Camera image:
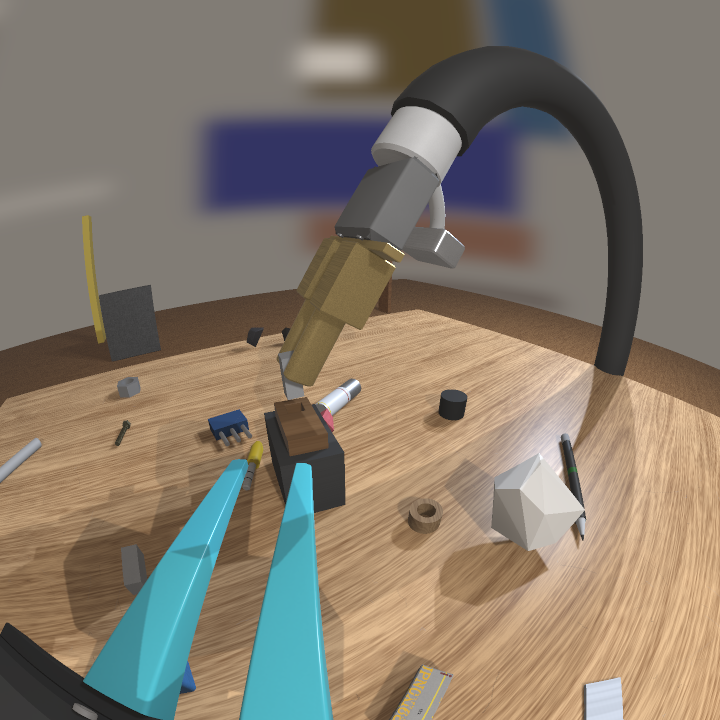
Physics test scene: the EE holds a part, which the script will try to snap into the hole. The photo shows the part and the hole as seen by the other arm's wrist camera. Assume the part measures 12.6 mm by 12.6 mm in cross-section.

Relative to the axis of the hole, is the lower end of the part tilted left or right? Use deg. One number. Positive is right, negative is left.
3
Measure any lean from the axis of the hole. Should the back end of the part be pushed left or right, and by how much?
Right, 3°
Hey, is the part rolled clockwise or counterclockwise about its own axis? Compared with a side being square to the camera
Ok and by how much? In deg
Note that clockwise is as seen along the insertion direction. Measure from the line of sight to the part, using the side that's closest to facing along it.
Hard to tell from this view: probably between 3° clockwise and 25° counterclockwise. A closer look or another angle would help.
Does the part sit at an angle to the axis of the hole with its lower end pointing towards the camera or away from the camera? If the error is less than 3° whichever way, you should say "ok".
ok
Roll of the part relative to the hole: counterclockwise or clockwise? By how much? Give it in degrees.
Unclear from this view: somewhere between 13° clockwise and 15° counterclockwise. I'd look again from closer, or from another side.
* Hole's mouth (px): (294, 407)
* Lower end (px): (294, 394)
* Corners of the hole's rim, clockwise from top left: (284, 404), (300, 402), (305, 410), (288, 413)
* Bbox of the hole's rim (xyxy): [284, 402, 305, 413]
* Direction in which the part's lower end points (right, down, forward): [0.04, 0.92, 0.40]
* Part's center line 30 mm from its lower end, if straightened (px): (291, 356)
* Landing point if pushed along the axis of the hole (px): (295, 404)
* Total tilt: 4°
